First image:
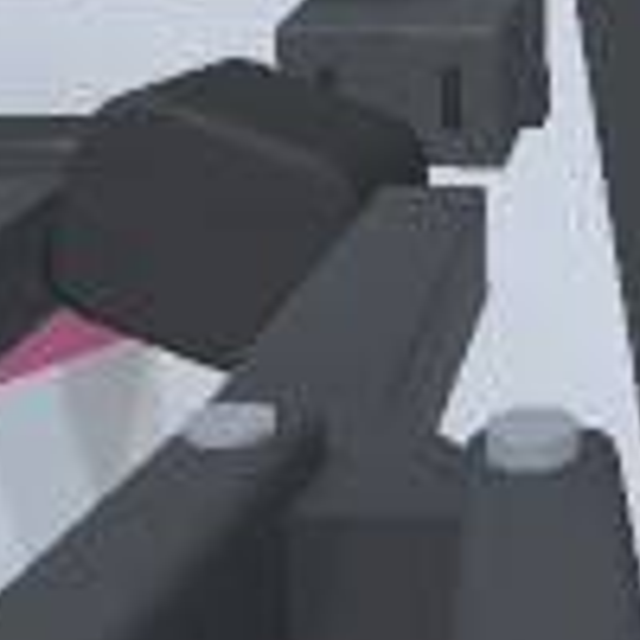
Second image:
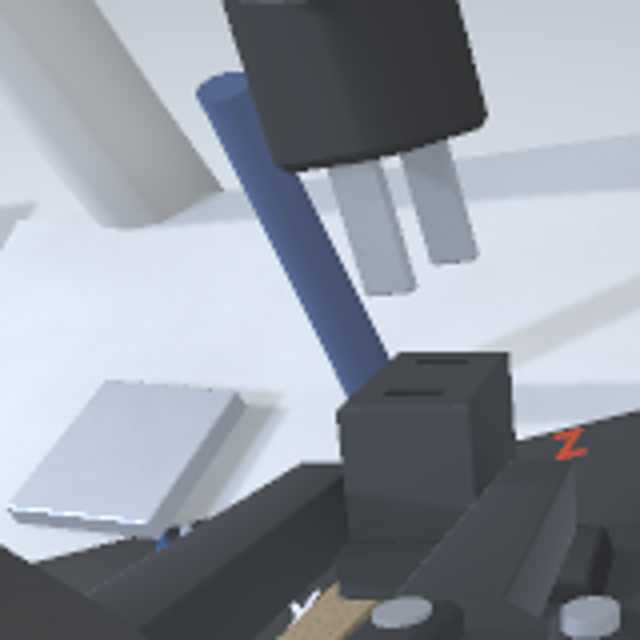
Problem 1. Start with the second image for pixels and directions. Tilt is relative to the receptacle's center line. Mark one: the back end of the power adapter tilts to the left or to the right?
left
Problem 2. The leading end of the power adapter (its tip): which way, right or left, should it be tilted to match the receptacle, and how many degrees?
Left, 10°
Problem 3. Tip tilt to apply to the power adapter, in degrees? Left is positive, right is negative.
+10°
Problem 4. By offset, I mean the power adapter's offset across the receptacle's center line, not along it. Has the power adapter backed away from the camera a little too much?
No
